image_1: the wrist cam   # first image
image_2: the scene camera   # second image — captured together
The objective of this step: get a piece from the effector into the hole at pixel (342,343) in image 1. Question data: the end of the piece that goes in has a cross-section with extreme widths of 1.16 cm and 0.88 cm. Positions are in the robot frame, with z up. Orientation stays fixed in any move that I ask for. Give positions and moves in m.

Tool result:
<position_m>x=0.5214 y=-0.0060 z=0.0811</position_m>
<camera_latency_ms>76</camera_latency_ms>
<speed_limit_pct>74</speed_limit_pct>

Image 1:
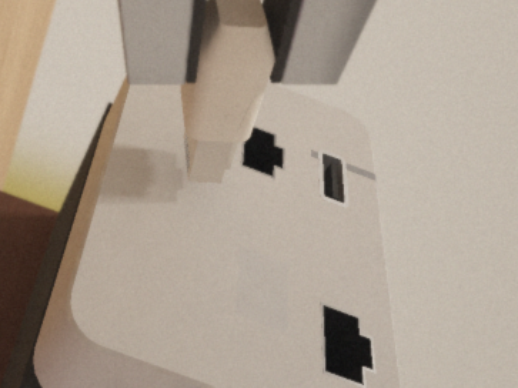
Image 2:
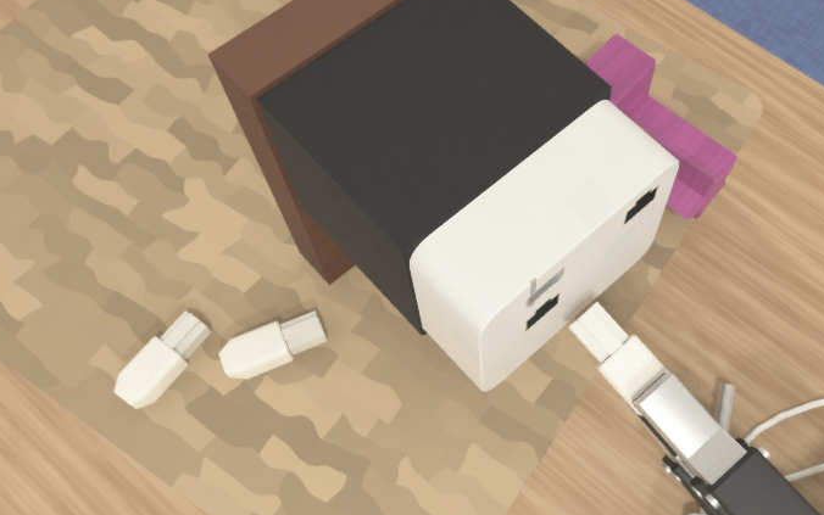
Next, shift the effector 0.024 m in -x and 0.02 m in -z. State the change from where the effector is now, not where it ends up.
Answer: x=-0.0240 y=0.0000 z=-0.0200
